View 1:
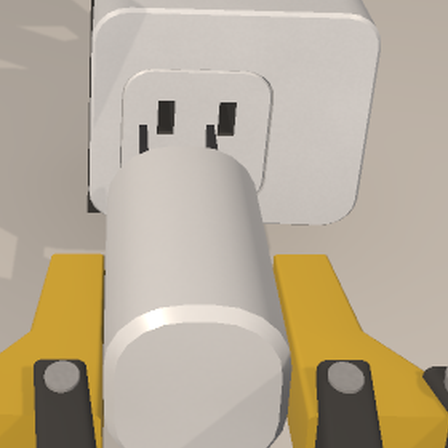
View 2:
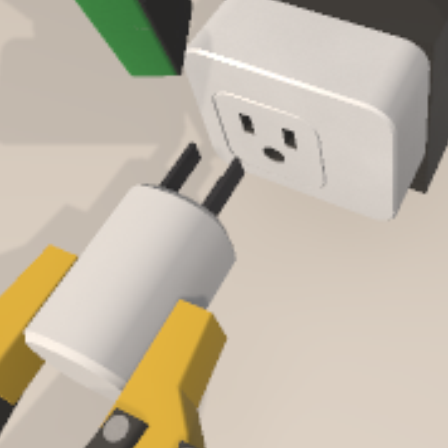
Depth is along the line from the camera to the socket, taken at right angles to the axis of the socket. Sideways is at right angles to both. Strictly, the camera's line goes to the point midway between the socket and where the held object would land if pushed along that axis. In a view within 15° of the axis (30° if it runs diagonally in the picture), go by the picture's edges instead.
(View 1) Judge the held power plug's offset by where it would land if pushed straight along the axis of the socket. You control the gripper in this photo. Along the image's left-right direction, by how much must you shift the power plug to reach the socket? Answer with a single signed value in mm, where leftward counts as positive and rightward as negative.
-4.3 mm
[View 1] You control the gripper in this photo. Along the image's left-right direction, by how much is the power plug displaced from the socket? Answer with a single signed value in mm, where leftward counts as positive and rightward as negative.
+4.3 mm
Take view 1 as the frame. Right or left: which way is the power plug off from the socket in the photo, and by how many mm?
Left, 4.3 mm
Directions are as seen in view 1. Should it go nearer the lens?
No
